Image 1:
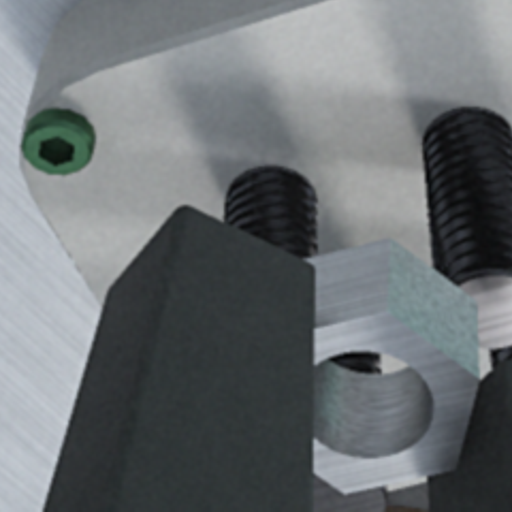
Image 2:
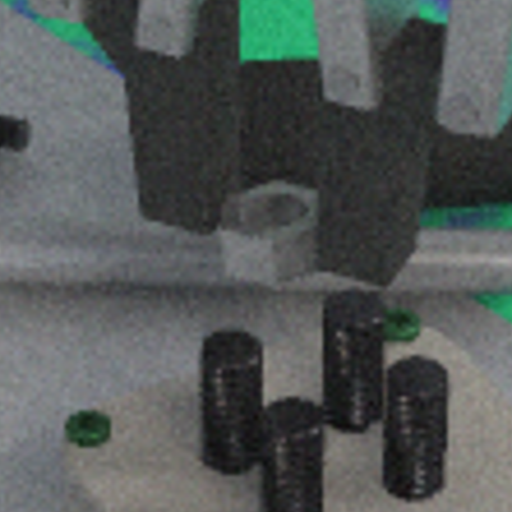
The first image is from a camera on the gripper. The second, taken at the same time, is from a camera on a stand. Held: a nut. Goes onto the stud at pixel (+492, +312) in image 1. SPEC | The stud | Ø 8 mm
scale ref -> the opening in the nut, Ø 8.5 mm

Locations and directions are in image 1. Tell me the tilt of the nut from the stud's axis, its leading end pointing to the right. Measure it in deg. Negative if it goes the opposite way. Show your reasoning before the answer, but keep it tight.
Leading end at (370, 323)
10 mm back along its center line: (362, 448)
If it were straight, that would be at (376, 462)
The difference has a component of 12.3 px to the left
At about 16.79 px/mm, that's 12.3 / 16.79 = 0.7 mm
Its tail end leans asin(0.7 / 10) = 4° that way, so its leading end points to the right
Final answer: 4
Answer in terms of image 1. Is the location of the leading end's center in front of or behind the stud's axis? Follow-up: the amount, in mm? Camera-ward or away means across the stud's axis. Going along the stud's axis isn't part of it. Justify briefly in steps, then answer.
Image 1: leading end at (370, 323), stud at (492, 312)
Image 2: leading end at (278, 258), stud at (354, 306)
Let g be the gap along the axis, d the offset away from image 1's camera, and s the offset to the right in image 1
s ≈ -8.4 mm
In image 1 it looks -0.2 mm out along the axis: 0.76 g + 0.65 d + 0.03 s = -0.2
In image 2 it looks 5.8 mm out along the axis: 0.8 g - 0.58 d + 0.16 s = 5.8
Solving: g = 4.9 mm, d = -5.6 mm
Final answer: 5.6 mm in front
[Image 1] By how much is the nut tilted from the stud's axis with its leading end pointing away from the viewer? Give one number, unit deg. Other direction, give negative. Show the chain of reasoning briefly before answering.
Leading end at (370, 323)
10 mm back along its center line: (362, 448)
If it were straight, that would be at (376, 462)
The difference has a component of 13.6 px toward the viewer
At about 11.23 px/mm, that's 13.6 / 11.23 = 1.2 mm
Its tail end leans asin(1.2 / 10) = 7° that way, so its leading end points away from the viewer
Final answer: 7
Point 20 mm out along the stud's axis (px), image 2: (357, 176)
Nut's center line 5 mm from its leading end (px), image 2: (274, 223)
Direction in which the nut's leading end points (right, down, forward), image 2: [0.10, 0.87, 0.49]
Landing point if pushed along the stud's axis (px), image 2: (278, 289)
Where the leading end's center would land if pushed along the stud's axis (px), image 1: (367, 265)
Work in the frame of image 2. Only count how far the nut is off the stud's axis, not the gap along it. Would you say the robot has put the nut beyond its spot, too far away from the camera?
Yes
